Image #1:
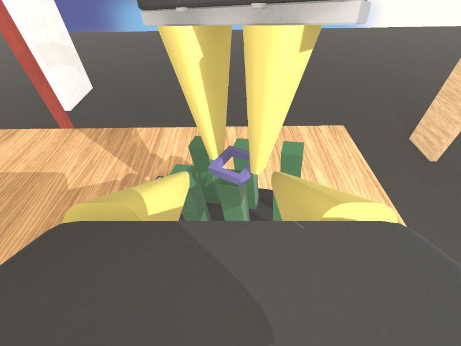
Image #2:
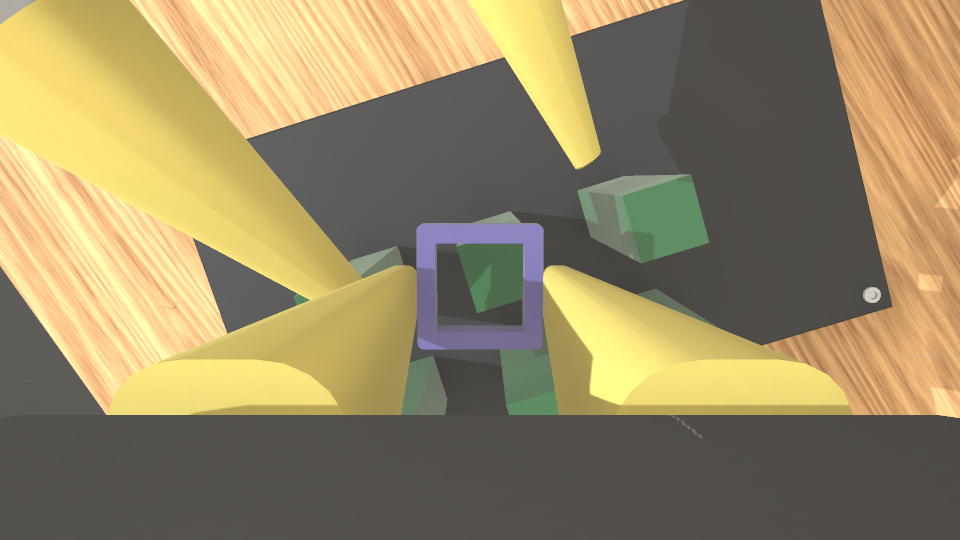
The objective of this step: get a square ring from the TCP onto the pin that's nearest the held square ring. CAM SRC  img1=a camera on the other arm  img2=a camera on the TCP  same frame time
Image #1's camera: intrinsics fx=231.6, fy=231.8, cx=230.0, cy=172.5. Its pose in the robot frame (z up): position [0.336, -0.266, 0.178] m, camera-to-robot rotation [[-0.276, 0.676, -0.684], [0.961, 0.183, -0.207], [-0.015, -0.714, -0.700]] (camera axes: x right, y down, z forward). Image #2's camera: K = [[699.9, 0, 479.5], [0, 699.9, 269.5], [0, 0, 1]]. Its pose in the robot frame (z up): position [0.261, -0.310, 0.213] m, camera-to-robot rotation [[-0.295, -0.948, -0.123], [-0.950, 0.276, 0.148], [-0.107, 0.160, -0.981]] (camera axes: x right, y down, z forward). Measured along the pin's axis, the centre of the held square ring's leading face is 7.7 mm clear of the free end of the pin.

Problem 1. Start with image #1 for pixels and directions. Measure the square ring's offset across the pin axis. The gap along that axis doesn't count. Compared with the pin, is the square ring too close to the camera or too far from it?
Too close

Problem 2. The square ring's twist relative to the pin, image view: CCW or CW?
CW

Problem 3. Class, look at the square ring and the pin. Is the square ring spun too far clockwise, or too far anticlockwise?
clockwise

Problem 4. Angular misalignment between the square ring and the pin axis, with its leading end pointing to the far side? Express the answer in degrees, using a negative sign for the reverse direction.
0

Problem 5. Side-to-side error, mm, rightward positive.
4.0 mm

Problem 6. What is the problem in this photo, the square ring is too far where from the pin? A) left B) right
B
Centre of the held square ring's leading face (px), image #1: (236,168)
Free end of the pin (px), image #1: (230,177)
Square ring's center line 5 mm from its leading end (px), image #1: (235,161)
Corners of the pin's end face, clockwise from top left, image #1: (223,168), (244,170), (238,186), (216,184)
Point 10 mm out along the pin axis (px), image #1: (228,164)
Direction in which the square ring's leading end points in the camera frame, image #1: [0.12, 0.73, 0.67]
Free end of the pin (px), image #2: (500,269)
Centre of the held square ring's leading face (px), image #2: (479,283)
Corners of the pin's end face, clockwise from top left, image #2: (456,246), (524,225), (544,292), (477,313)
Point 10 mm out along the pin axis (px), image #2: (502,276)
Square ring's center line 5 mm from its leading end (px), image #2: (479,287)
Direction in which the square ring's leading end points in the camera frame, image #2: [0.00, -0.13, 0.99]
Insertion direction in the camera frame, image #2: [0.00, -0.13, 0.99]
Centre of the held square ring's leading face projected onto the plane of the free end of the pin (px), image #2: (479,277)
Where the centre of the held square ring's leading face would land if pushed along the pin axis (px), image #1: (237,177)
